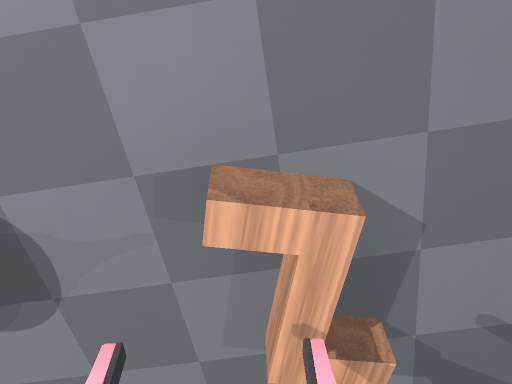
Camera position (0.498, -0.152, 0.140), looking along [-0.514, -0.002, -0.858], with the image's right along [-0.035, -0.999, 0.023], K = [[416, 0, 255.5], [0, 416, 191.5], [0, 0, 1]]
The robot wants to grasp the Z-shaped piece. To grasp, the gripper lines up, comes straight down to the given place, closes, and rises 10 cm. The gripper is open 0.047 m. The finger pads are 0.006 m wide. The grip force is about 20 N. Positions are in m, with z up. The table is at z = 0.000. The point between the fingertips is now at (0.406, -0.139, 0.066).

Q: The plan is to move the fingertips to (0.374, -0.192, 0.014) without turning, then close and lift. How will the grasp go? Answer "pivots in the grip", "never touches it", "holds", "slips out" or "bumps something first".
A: bumps something first

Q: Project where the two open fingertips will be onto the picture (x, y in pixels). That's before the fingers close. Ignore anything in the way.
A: (299, 289) and (412, 286)

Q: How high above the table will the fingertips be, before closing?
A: 0.014 m
